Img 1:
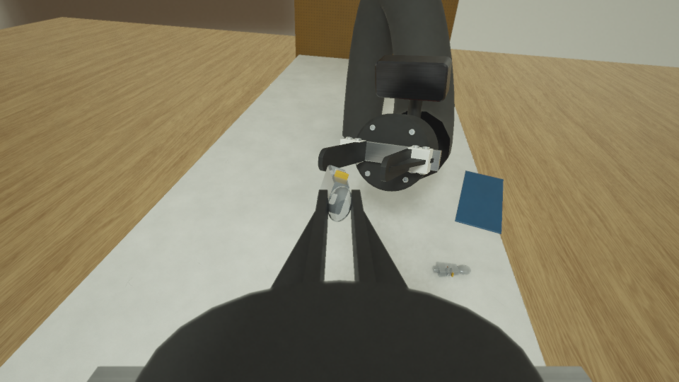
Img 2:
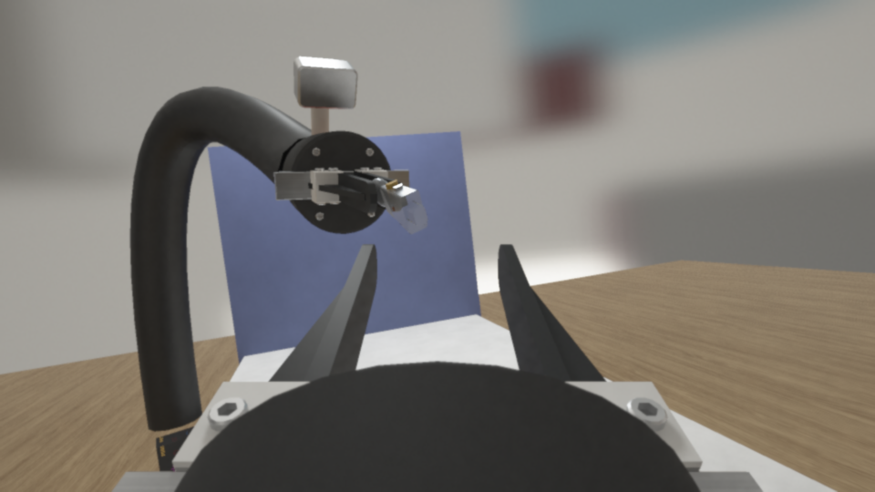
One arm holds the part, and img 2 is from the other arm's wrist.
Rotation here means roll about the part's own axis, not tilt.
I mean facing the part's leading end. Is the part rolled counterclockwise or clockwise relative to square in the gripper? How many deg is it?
19.4 degrees counterclockwise

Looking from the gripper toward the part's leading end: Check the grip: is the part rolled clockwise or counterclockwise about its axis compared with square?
clockwise

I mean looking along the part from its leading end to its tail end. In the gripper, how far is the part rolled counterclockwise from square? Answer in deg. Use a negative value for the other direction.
19.4
